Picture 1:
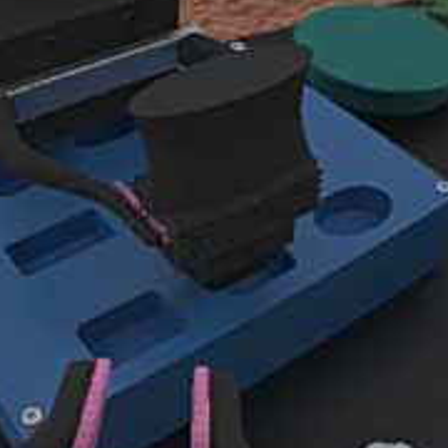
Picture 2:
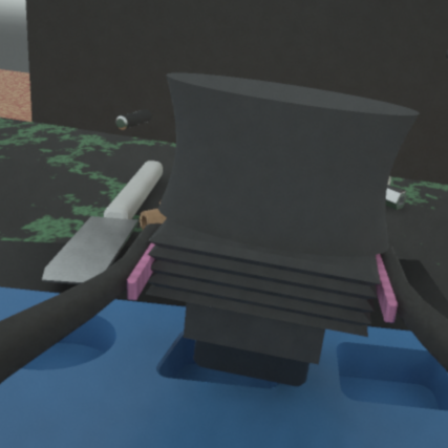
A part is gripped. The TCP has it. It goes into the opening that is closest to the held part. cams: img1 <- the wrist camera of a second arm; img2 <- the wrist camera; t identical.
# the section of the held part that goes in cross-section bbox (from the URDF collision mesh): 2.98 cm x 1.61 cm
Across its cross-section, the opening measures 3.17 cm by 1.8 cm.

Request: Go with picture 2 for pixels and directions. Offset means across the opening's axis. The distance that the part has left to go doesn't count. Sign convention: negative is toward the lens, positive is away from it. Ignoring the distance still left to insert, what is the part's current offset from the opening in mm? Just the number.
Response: -3
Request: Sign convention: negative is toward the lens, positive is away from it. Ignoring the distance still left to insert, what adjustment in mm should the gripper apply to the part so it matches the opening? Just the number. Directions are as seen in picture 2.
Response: 3
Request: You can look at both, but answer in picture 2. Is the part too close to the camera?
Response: Yes.
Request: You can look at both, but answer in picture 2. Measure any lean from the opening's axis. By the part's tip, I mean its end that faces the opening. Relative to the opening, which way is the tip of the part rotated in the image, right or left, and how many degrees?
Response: Left, 2 degrees
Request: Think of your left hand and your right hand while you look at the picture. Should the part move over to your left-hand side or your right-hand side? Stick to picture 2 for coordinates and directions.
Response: It should move over to the left-hand side.
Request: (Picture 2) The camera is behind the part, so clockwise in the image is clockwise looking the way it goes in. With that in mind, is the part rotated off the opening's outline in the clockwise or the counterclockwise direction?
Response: It's rotated off in the clockwise direction.
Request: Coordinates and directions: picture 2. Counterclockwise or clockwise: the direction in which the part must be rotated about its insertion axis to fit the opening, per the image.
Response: counterclockwise
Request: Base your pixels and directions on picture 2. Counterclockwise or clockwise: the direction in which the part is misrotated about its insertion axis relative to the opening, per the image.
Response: clockwise
